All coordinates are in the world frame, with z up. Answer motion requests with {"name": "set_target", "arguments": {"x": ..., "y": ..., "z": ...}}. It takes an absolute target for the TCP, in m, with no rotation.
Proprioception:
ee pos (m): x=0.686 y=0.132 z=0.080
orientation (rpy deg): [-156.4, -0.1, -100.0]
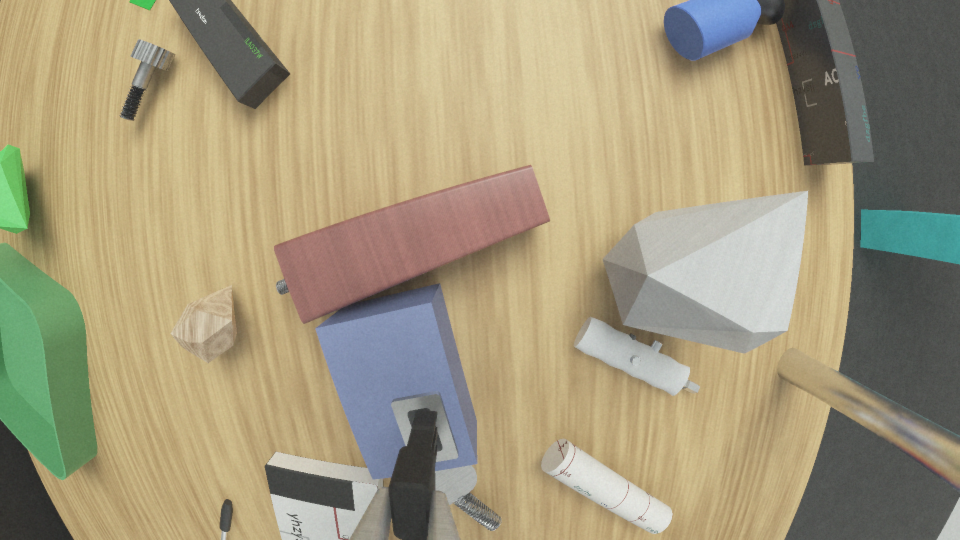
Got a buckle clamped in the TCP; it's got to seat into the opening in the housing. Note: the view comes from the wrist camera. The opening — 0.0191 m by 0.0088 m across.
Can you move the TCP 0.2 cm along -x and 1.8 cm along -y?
{"name": "set_target", "arguments": {"x": 0.684, "y": 0.114, "z": 0.080}}
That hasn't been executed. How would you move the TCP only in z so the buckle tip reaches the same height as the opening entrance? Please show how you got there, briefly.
Now at x=0.686 y=0.132 z=0.080
Move by x=0.000 y=0.000 z=-0.003
x: 0.686 + 0.000 = 0.686
y: 0.132 + 0.000 = 0.132
z: 0.080 - 0.003 = 0.077
Final answer: {"name": "set_target", "arguments": {"x": 0.686, "y": 0.132, "z": 0.077}}
